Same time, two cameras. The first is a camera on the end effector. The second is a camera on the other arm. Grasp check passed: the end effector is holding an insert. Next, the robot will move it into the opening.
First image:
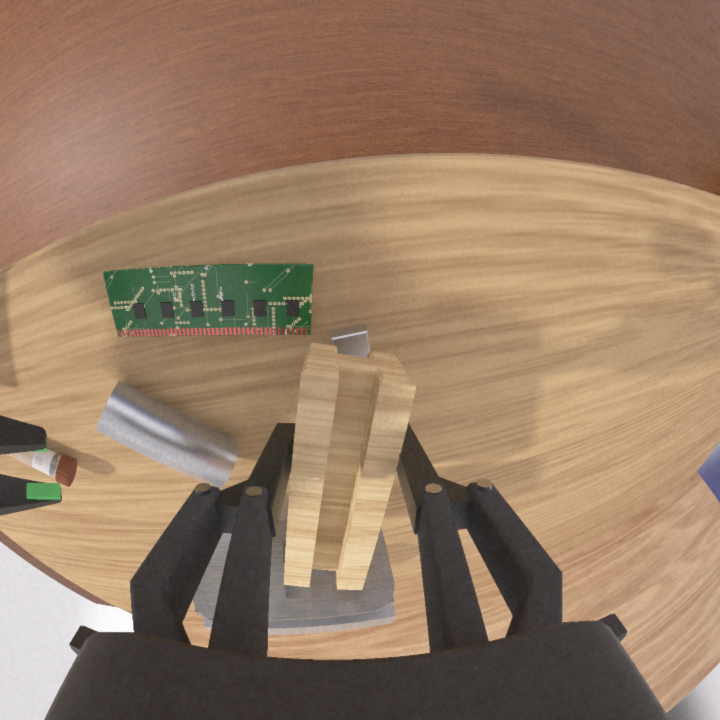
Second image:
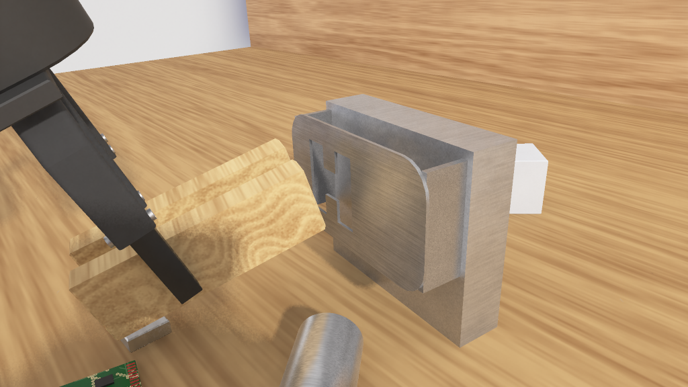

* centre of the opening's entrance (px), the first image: (318, 564)
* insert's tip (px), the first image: (322, 561)
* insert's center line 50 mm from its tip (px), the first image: (335, 487)
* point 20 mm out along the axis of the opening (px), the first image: (316, 550)
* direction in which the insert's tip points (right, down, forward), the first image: [-0.16, 0.95, 0.25]
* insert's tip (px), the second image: (302, 182)
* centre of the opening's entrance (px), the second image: (330, 184)
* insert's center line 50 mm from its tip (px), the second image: (207, 230)
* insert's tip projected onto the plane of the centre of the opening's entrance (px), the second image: (327, 175)
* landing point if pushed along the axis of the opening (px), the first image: (324, 570)

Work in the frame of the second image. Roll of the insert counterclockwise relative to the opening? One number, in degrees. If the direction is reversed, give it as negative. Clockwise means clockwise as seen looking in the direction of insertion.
-6.6

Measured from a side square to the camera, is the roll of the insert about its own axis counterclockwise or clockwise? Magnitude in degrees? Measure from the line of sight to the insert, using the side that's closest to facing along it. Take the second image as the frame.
clockwise, 34.8°

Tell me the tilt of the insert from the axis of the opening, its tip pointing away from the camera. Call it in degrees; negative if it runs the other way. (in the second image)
-17.6

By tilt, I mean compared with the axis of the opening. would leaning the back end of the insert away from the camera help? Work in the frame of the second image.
no

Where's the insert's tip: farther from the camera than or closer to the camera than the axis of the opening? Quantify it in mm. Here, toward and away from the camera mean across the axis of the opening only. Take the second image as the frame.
farther, 0.6 mm

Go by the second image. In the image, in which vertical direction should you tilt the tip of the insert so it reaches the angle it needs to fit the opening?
Down

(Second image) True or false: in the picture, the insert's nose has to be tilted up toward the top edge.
False

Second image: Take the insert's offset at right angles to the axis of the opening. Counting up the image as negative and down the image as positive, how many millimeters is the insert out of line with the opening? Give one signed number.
-4.9 mm

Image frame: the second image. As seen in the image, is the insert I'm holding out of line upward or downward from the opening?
upward

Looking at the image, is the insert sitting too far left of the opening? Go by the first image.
No

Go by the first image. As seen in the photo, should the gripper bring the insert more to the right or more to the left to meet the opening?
It should bring it more to the left.

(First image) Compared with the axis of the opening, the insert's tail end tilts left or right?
right

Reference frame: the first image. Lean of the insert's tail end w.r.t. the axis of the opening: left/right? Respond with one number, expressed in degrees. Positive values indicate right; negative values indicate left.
+11.3
